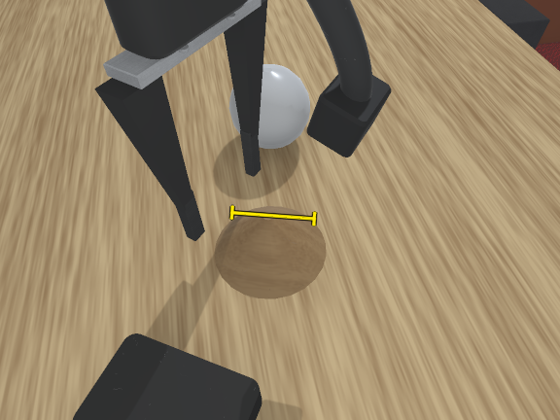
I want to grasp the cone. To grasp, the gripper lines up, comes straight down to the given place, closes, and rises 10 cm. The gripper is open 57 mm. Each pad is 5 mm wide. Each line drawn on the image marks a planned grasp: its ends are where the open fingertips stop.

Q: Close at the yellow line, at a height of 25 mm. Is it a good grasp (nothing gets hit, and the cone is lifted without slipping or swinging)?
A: No.
